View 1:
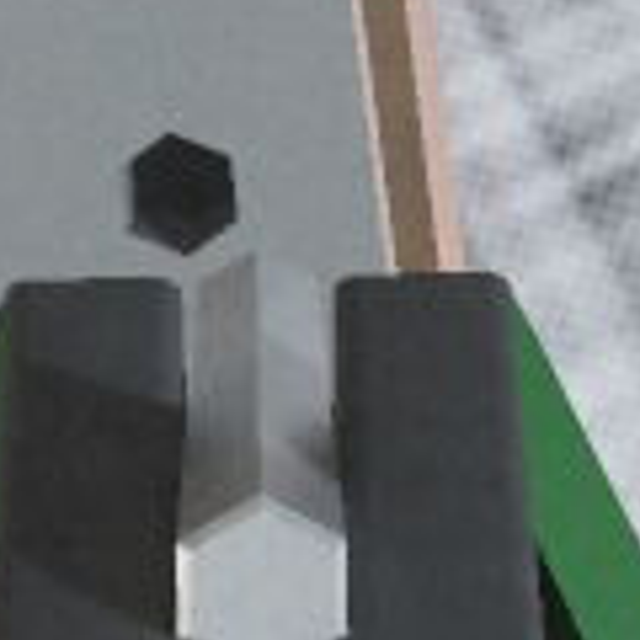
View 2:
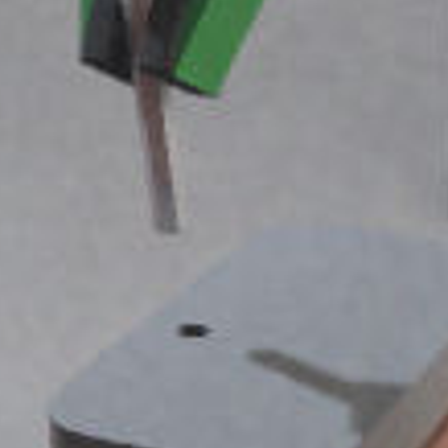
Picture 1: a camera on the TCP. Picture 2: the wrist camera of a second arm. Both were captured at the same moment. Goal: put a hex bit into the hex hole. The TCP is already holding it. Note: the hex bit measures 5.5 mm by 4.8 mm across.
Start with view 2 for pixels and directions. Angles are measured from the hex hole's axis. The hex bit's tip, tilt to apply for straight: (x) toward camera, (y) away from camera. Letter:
x
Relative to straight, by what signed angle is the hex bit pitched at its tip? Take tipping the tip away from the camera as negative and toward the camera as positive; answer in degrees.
-4°
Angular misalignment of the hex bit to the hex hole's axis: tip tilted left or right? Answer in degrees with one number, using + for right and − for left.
5
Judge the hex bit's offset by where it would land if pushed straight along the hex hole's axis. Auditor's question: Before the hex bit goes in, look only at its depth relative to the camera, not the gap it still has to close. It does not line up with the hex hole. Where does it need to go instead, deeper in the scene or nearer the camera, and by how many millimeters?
Nearer the camera, 3.1 mm
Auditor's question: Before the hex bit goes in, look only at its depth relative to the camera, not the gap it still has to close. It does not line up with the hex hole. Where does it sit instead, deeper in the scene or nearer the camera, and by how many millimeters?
Deeper in the scene, 3.1 mm
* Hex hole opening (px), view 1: (178, 194)
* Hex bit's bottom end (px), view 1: (257, 314)
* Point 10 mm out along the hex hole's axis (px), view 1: (164, 253)
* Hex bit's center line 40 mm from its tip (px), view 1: (261, 563)
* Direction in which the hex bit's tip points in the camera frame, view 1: [0.00, -0.16, 0.99]
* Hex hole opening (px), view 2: (192, 330)
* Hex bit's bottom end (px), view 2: (171, 229)
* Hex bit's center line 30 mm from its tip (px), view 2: (146, 45)
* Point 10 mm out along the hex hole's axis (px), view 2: (191, 272)
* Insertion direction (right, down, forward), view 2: [0.00, 0.89, 0.45]
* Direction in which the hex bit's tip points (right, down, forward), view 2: [0.09, 0.86, 0.51]
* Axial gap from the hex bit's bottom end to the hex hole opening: 16.1 mm
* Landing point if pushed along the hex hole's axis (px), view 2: (174, 323)
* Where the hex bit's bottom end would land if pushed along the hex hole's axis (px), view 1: (270, 213)
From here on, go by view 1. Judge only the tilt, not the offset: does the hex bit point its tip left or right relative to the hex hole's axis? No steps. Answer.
Left
